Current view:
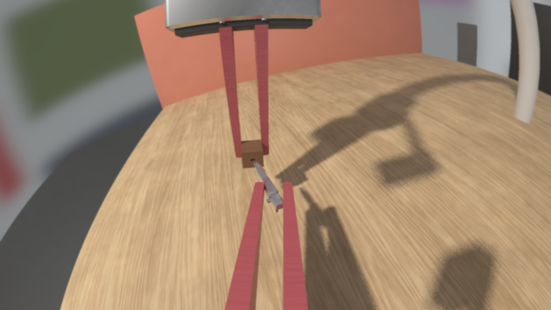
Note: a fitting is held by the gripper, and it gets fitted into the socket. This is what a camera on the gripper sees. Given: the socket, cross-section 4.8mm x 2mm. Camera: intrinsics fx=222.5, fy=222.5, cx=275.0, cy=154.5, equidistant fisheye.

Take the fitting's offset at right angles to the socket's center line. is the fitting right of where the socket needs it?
yes

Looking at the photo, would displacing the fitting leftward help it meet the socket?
Yes

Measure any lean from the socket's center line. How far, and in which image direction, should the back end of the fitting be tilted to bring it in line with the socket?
12° to the left

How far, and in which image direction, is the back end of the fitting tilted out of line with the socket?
12° to the right

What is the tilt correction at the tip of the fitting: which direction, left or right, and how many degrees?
Right, 12°

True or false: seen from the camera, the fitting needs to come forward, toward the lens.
False

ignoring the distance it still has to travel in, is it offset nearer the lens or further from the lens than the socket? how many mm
nearer the lens, 2.4 mm
